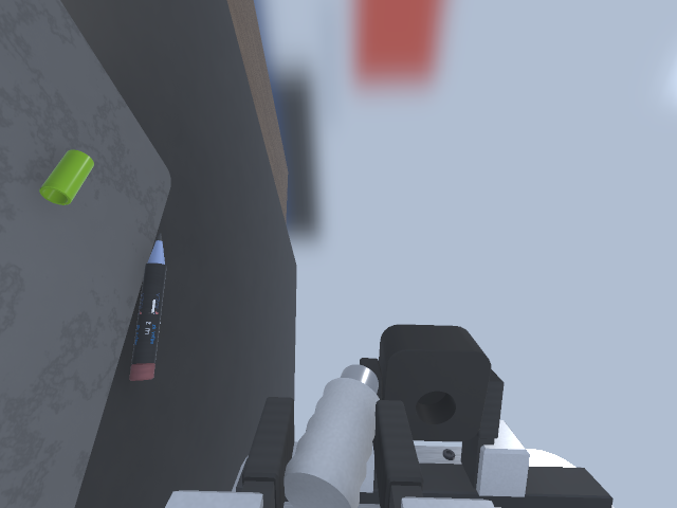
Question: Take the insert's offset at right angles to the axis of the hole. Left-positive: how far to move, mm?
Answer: -20.7 mm
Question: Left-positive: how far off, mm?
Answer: 20.7 mm
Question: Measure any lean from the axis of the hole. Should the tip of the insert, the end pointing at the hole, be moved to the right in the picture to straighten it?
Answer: No
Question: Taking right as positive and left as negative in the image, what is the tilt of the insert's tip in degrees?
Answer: 19.6°
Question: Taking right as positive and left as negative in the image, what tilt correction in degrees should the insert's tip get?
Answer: -19.6°
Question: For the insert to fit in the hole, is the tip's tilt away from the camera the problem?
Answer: No
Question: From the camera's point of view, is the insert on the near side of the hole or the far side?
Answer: The near side.
